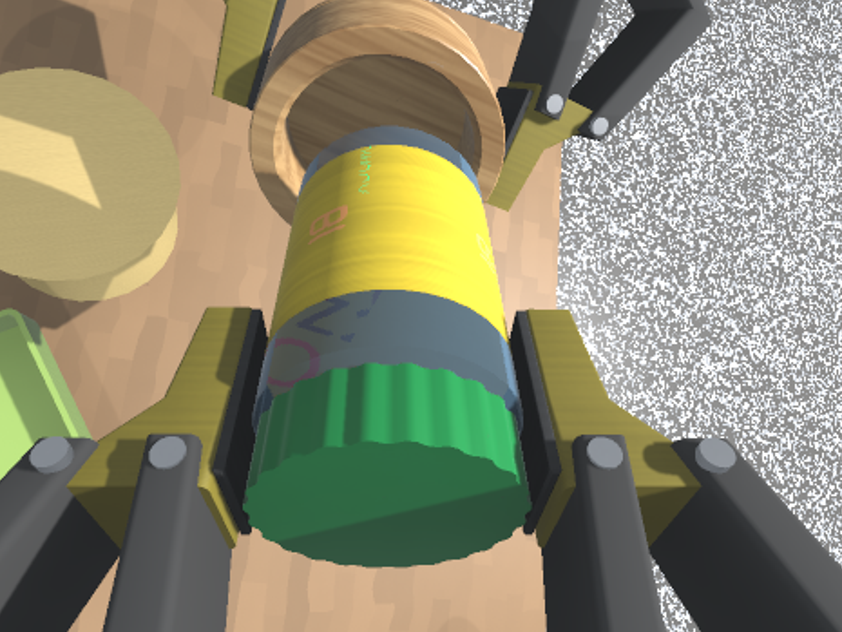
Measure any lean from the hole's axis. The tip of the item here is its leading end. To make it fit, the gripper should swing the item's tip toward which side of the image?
Left

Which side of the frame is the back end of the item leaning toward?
Left

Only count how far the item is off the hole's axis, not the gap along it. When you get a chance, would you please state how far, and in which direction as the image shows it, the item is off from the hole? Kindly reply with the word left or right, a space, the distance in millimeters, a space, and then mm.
right 2 mm

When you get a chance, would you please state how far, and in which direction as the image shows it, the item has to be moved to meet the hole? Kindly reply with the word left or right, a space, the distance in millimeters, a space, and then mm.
left 2 mm

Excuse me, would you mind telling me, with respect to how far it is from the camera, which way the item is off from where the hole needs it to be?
Too far from the camera

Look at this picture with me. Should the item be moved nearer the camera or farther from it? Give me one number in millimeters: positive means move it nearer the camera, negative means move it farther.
+7 mm
